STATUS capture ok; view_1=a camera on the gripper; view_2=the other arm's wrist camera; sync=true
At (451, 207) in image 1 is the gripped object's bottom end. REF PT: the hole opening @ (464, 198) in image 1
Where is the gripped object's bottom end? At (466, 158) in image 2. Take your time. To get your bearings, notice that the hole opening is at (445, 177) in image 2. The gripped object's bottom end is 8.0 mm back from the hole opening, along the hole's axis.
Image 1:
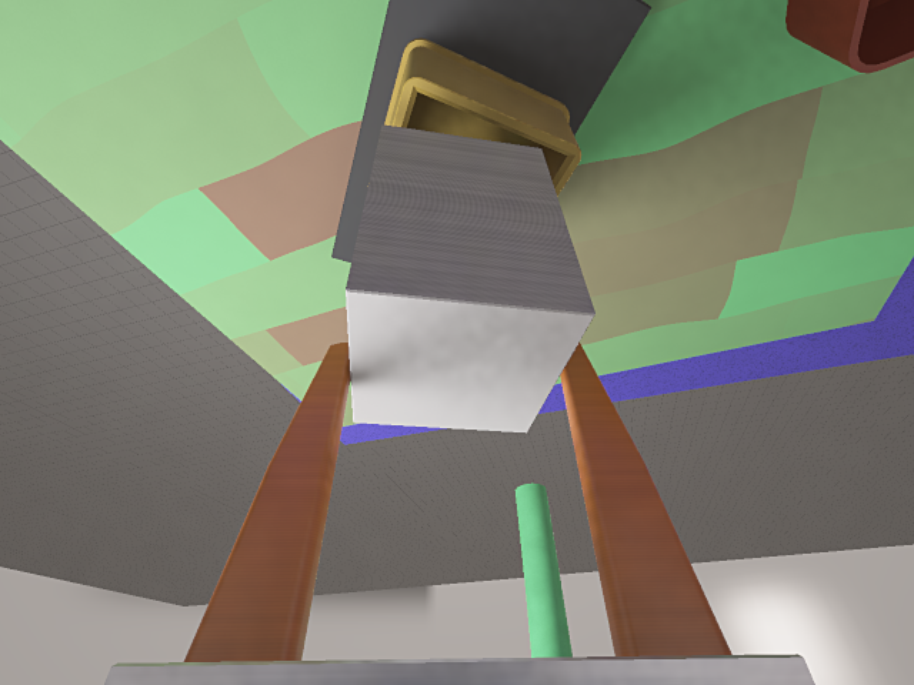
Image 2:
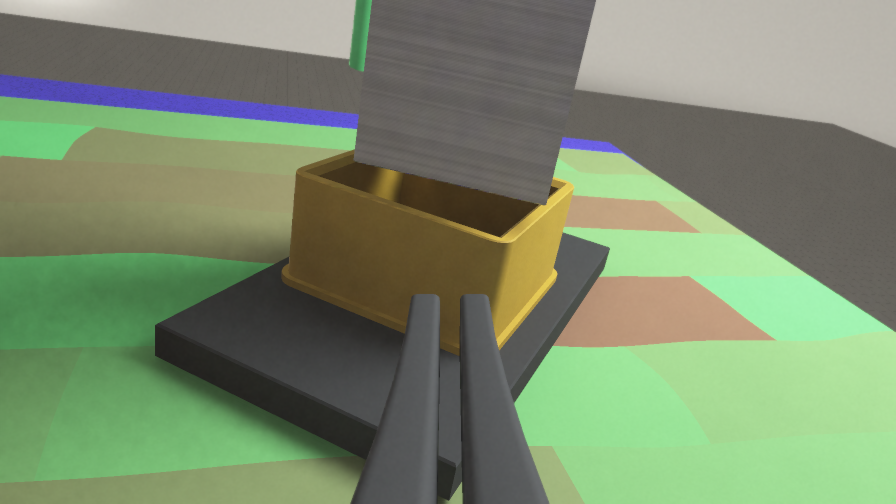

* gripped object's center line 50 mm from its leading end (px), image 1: (453, 291)
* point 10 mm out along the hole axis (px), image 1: (465, 212)
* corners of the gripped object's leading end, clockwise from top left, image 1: (382, 123), (541, 147), (503, 269), (379, 255)
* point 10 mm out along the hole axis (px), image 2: (450, 148)
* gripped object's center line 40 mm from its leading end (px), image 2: (489, 31)
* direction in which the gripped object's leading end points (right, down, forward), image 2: [-0.17, 0.90, 0.40]
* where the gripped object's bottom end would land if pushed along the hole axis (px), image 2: (461, 181)
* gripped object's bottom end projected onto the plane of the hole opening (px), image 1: (451, 196)

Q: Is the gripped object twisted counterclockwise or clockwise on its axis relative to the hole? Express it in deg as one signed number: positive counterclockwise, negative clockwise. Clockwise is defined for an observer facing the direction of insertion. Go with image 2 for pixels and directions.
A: +13

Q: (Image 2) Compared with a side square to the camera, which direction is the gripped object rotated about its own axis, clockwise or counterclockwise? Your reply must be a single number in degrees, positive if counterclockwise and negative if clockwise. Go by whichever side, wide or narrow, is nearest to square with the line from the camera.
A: -8

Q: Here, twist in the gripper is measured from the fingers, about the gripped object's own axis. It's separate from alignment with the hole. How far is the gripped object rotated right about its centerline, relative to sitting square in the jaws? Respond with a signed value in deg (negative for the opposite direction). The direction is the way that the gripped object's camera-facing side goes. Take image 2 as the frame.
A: -9

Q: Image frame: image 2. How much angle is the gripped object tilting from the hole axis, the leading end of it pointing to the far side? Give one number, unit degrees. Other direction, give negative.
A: 0

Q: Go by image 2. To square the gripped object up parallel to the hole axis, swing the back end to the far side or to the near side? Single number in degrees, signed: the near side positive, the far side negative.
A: 0
